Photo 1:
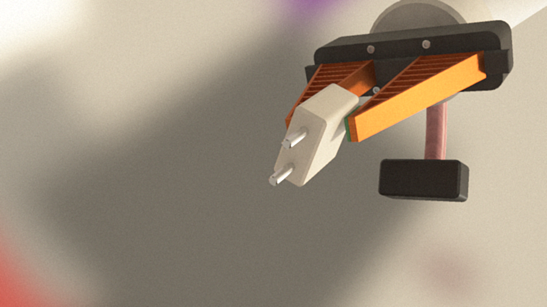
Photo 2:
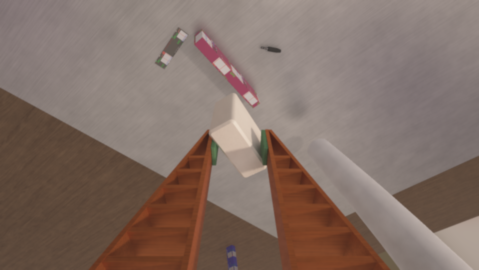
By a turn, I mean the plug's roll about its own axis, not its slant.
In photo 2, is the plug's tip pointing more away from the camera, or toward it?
away

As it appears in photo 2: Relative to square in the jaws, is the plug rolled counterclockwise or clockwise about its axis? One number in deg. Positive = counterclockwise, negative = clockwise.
31

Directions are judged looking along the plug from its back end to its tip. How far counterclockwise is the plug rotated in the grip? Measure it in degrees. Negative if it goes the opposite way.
31

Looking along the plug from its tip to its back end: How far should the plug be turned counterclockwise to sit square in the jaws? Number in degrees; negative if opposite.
31

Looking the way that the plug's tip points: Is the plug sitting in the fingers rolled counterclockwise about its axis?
yes
